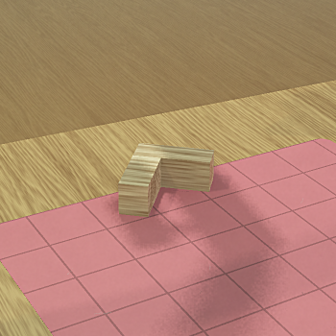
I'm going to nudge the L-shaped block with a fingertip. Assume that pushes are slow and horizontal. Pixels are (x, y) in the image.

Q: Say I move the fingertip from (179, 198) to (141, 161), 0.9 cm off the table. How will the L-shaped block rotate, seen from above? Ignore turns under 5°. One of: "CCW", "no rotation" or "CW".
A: CCW
